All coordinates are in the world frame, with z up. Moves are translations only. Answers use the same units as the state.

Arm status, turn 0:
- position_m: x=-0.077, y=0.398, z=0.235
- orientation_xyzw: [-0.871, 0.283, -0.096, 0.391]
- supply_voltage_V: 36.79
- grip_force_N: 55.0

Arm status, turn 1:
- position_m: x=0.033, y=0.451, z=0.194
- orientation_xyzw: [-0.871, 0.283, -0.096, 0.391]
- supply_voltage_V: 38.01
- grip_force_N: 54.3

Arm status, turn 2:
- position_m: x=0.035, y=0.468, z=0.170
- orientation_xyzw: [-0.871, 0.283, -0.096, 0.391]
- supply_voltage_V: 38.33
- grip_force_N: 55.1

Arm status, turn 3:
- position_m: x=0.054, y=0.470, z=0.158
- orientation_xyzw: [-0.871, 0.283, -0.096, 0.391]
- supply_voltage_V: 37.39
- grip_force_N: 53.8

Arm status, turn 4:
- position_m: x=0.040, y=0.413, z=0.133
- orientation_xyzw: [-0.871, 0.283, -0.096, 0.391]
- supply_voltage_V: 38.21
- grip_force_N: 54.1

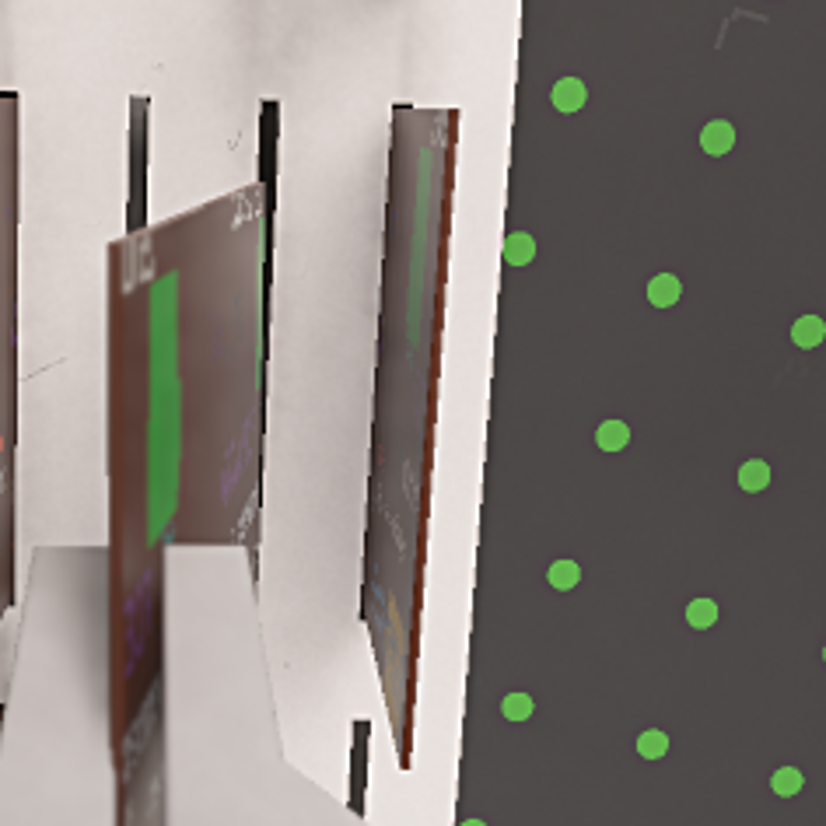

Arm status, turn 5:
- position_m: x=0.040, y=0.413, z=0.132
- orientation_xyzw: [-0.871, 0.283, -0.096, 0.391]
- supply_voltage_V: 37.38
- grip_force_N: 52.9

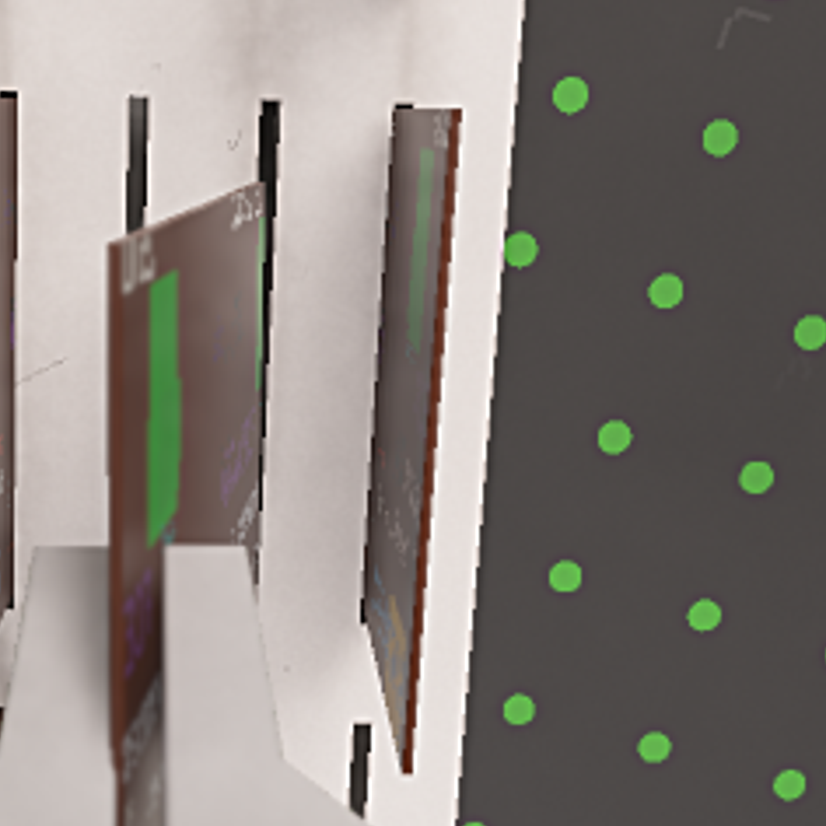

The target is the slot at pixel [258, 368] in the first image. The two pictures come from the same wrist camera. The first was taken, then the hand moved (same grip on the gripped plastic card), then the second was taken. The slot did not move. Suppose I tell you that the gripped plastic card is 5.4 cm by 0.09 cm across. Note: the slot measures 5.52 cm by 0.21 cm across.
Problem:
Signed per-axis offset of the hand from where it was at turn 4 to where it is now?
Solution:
x=0.000, y=0.000, z=-0.001
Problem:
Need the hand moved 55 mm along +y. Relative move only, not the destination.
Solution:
x=0.000, y=0.055, z=0.000
